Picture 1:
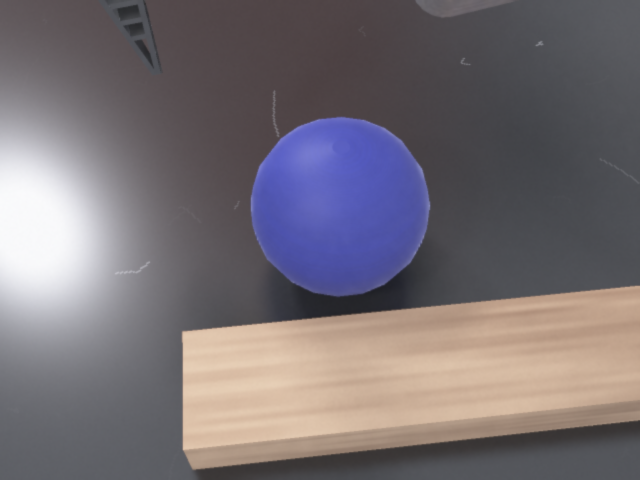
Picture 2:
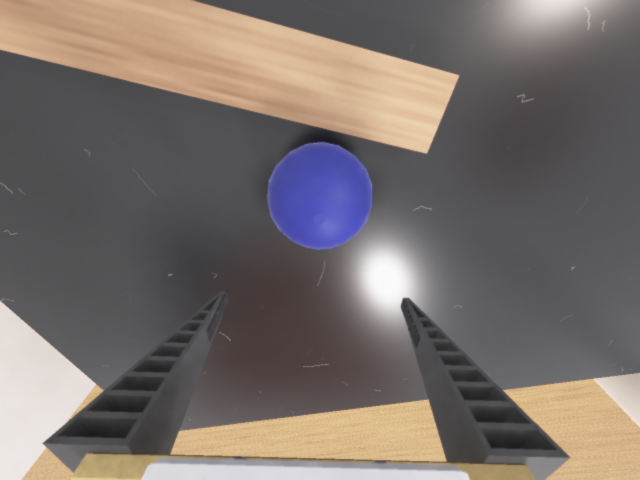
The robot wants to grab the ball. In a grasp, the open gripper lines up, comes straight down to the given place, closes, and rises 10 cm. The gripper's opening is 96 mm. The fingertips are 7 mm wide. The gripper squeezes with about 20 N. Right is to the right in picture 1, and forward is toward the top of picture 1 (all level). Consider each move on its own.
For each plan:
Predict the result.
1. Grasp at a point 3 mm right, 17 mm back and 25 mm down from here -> A finger catches its edge, and pushes it aside.
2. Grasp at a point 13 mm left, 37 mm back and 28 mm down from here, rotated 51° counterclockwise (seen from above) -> It slips out as the fingers close.
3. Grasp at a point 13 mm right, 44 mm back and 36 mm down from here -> It's held firmly, and lifts cleanly.
